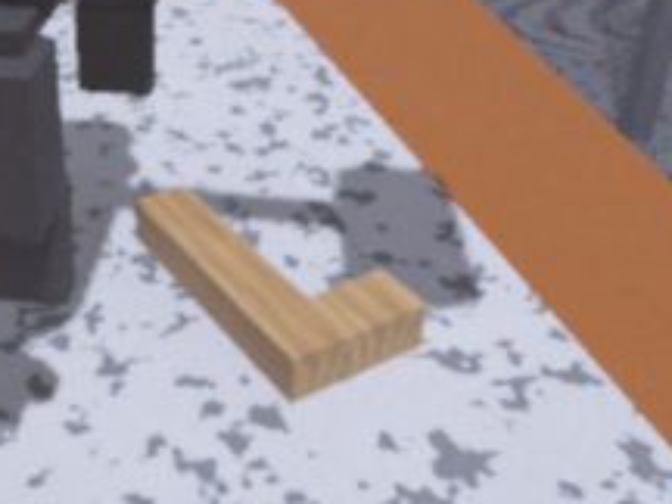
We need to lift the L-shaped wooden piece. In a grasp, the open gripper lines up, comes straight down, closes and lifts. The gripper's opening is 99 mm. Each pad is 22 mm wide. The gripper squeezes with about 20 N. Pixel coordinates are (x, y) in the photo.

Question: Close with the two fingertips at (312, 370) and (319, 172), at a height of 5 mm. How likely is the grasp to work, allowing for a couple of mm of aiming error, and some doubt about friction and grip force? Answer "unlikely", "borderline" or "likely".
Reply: unlikely
